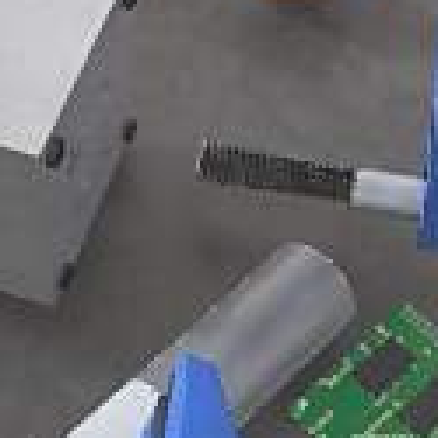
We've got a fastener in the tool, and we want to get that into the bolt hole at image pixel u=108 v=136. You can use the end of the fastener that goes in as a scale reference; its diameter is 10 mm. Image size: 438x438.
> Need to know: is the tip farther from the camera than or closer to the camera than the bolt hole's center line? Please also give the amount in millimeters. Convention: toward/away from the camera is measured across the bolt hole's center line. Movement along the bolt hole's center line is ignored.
Can't tell exactly from this view: probably between 7.0 mm closer and 9.0 mm farther. I'd look again from closer, or from another side.
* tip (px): [200, 159]
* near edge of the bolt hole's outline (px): [103, 135]
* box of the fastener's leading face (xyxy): [195, 138, 205, 180]
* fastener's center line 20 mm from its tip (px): [287, 175]
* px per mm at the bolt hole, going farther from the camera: 0.9
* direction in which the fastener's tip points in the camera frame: [-0.97, -0.18, 0.14]
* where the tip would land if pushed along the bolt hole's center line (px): [114, 135]
